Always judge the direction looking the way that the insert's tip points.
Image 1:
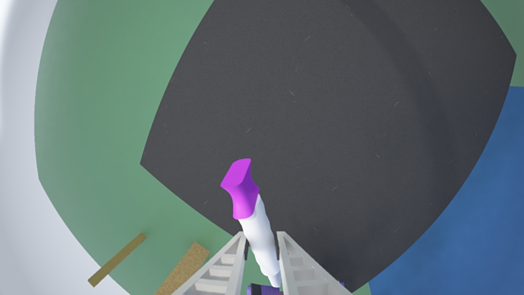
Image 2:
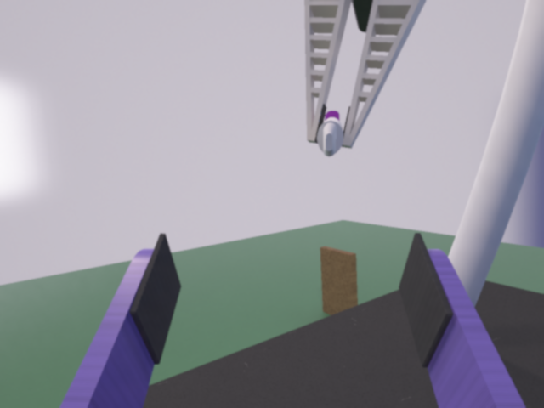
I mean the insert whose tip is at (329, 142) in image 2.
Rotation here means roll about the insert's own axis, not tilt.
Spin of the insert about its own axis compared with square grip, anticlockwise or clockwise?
Clockwise
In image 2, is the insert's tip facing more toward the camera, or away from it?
Toward
